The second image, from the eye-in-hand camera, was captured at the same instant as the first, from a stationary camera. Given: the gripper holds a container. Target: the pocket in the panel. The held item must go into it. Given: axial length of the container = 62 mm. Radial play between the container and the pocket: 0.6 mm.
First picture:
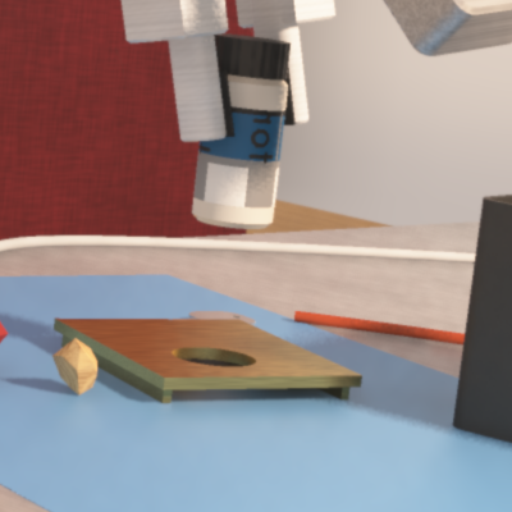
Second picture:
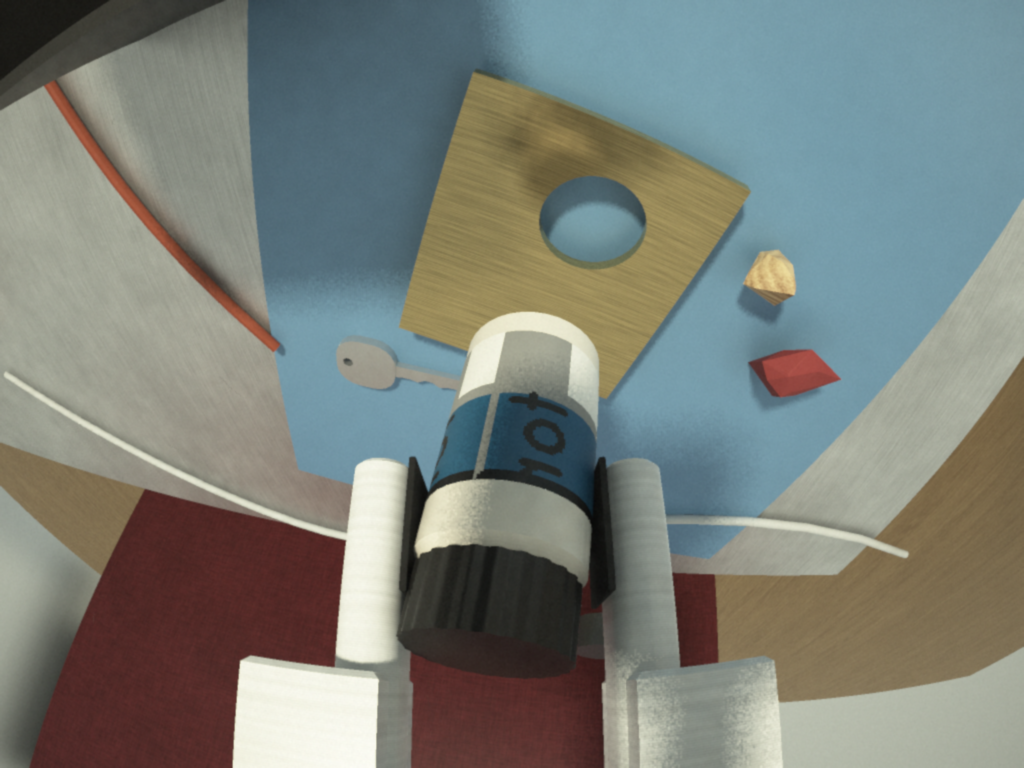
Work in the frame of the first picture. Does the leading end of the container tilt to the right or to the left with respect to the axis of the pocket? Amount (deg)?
0°
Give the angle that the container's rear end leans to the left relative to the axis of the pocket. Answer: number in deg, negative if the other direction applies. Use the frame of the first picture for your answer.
0
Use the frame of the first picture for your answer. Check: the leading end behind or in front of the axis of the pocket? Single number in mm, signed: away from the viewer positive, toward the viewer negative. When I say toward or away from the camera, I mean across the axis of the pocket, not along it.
13.4
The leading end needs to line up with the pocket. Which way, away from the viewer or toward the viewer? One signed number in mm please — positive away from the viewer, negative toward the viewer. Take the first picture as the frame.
-13.4
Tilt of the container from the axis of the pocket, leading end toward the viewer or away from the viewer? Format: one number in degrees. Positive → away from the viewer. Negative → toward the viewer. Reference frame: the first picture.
0
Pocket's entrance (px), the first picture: x=214, y=356
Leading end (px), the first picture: x=231, y=222
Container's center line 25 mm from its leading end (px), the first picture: x=239, y=148
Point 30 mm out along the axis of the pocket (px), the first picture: x=223, y=268
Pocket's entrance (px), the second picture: x=592, y=225
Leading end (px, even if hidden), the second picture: x=534, y=357
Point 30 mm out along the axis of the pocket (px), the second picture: x=590, y=291
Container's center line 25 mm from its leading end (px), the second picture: x=518, y=453
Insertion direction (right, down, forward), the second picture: [0.13, -0.72, 0.68]
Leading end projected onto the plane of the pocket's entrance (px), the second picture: x=550, y=247
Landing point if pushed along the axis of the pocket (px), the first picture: x=217, y=349
